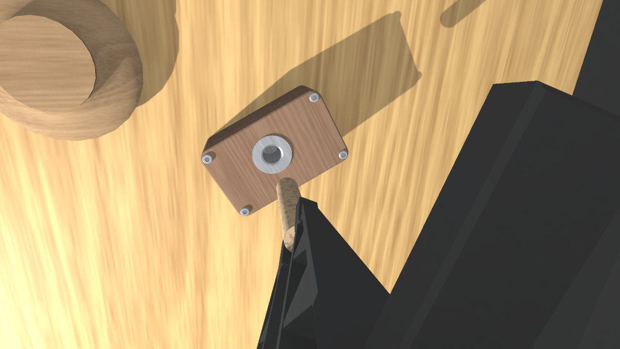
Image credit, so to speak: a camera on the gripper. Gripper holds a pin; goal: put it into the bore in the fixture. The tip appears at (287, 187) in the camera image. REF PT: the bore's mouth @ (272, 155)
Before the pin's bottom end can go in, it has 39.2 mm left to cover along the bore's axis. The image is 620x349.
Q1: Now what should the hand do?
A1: Swing the pin's tail end 2 degrees right and 5 degrees to the far side, pivoting on its tip. Move the pin 2.2 mm left and 11.4 mm to the near side. Then slide it straight in.
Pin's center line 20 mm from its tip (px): (289, 198)
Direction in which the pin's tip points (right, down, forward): [-0.14, -0.27, 0.95]
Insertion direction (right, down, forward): [-0.20, -0.34, 0.92]
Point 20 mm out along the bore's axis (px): (275, 163)
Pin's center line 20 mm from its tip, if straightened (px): (291, 200)
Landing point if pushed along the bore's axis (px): (279, 167)
